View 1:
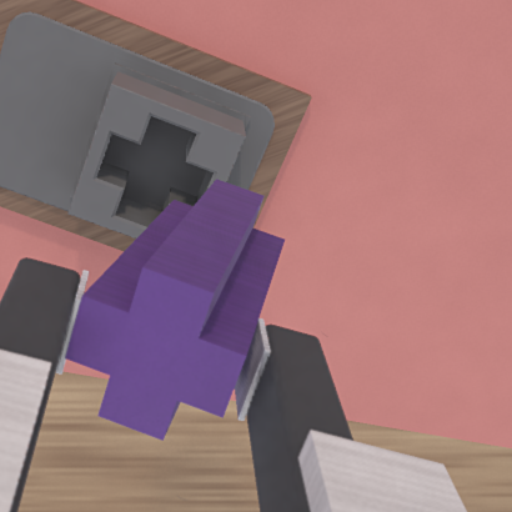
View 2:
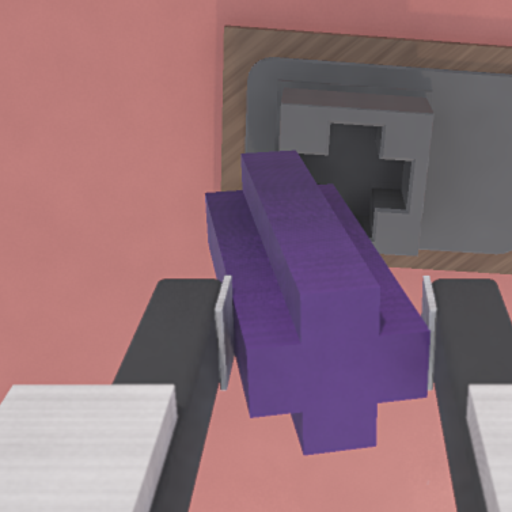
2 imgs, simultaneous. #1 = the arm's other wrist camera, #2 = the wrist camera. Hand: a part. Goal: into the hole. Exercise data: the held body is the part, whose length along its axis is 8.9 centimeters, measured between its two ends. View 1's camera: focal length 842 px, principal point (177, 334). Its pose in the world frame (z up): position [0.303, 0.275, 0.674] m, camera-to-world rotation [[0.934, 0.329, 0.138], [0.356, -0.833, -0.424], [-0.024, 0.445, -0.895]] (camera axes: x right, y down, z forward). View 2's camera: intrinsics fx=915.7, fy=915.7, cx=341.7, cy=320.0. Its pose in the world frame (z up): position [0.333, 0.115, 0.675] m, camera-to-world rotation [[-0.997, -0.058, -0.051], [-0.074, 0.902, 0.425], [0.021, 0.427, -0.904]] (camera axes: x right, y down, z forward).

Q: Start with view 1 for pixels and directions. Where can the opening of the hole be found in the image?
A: (154, 176)
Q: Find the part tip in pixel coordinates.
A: (221, 242)
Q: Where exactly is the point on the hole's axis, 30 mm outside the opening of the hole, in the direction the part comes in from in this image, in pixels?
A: (149, 203)
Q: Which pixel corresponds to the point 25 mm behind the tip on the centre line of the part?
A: (207, 266)
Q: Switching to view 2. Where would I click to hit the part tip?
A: (270, 214)
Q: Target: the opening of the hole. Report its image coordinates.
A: (351, 182)
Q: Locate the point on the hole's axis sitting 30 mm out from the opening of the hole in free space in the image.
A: (355, 213)
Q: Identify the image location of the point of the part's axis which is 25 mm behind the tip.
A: (285, 248)
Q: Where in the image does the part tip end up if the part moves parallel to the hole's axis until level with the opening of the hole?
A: (276, 174)
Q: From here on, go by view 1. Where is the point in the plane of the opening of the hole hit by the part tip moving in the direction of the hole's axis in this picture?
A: (219, 203)
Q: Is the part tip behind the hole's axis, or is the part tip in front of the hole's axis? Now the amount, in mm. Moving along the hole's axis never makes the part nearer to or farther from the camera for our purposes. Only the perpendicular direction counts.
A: Behind, 8.4 mm
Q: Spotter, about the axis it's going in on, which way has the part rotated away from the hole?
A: Counterclockwise
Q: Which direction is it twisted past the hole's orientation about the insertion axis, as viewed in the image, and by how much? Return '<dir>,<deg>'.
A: counterclockwise,4.3
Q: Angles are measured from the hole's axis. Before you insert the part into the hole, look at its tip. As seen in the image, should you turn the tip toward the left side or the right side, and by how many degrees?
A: The left side, 10.5 degrees
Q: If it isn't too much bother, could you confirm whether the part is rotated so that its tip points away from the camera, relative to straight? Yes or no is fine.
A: Yes
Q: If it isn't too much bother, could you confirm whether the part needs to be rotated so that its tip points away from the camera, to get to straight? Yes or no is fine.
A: No
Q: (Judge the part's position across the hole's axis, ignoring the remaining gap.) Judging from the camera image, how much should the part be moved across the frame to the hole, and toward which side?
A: 22.1 mm toward the left
